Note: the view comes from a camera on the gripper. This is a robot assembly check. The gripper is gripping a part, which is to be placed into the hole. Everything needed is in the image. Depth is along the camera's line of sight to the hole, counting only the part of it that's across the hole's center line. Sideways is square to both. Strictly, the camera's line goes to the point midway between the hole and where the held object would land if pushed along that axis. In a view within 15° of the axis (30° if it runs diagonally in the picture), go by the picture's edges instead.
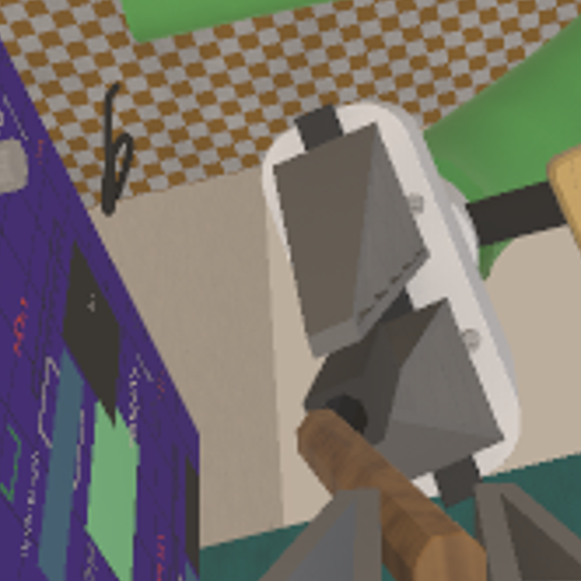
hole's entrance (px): (343, 420)
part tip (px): (321, 436)
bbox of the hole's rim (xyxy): [319, 394, 367, 446]
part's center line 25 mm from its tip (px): (358, 476)
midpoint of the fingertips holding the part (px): (427, 532)
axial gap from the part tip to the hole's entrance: 18.0 mm
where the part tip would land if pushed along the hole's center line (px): (337, 398)
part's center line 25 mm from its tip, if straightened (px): (292, 505)
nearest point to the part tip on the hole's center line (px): (328, 460)

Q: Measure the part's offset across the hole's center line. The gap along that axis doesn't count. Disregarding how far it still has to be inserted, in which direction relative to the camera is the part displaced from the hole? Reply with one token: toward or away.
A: toward

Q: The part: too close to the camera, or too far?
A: Too close

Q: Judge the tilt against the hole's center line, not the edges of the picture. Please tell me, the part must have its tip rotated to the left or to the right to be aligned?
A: To the right.

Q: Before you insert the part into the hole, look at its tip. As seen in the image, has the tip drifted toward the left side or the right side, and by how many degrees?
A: The left side, 13 degrees

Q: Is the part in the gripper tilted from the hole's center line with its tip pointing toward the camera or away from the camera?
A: away

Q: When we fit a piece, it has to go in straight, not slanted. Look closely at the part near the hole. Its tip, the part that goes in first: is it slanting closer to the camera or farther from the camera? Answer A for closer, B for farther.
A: B
